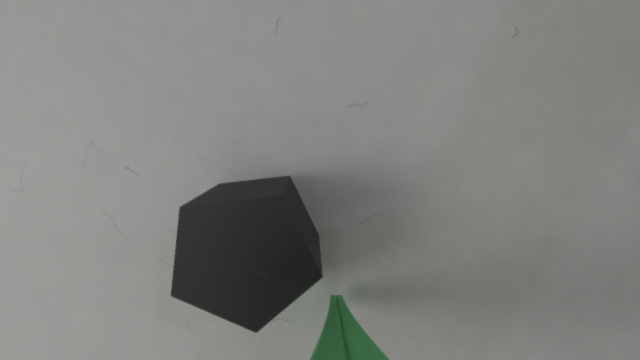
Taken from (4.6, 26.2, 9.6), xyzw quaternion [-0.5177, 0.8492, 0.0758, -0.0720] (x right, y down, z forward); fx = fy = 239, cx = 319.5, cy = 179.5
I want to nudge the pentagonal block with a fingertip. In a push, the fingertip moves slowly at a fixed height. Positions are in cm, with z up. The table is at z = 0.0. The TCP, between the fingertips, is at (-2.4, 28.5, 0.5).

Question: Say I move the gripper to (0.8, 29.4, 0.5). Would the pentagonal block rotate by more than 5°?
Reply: No

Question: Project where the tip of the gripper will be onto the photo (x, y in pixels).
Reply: (282, 251)

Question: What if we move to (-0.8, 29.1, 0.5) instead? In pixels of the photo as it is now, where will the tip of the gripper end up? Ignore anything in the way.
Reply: (307, 279)

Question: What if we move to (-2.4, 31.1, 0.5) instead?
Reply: (283, 326)
